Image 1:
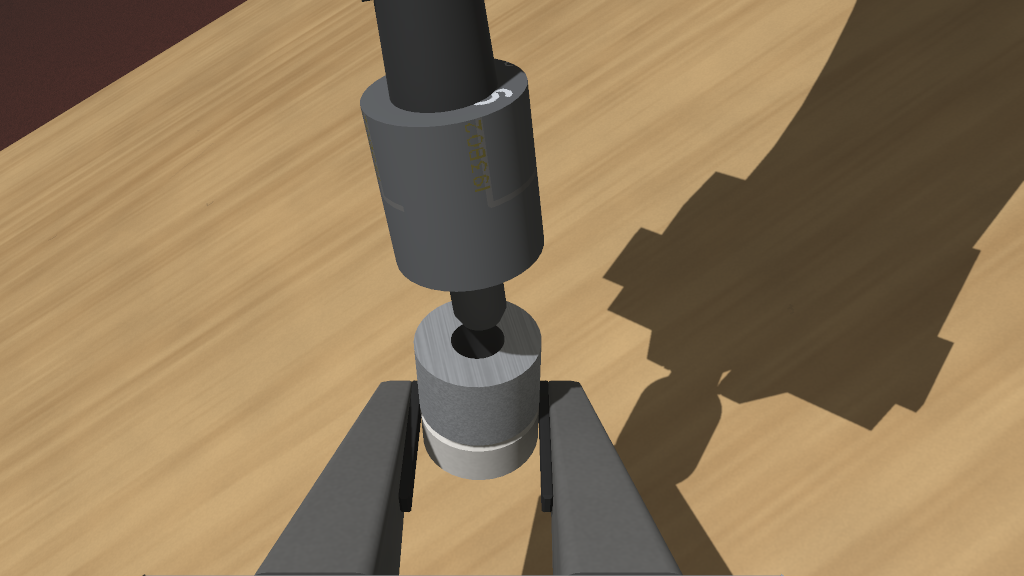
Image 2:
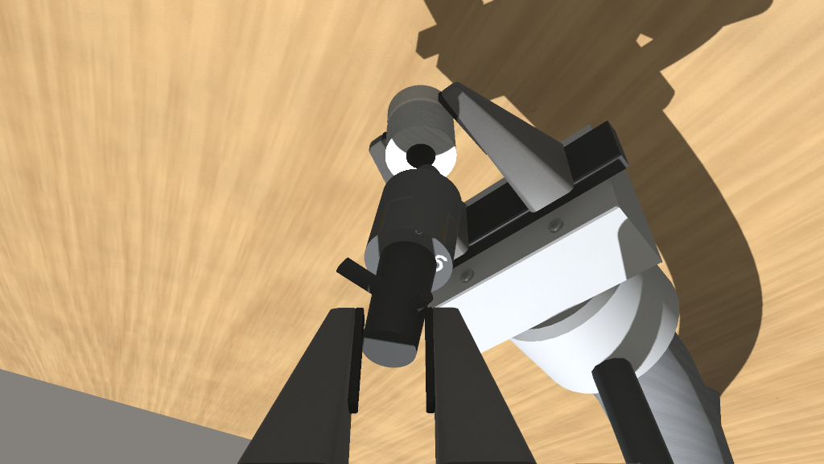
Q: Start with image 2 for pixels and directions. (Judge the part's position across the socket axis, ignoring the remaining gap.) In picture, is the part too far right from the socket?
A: Yes

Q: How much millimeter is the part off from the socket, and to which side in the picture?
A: 2 mm to the right

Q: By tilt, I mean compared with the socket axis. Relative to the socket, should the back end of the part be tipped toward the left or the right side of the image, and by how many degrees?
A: Toward the right side, 8 degrees

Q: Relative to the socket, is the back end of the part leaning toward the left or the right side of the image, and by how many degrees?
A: Toward the left side, 8 degrees

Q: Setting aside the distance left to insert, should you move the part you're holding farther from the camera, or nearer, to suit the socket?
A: Nearer

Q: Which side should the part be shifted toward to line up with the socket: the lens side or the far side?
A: the lens side

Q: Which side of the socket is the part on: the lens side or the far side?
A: the far side
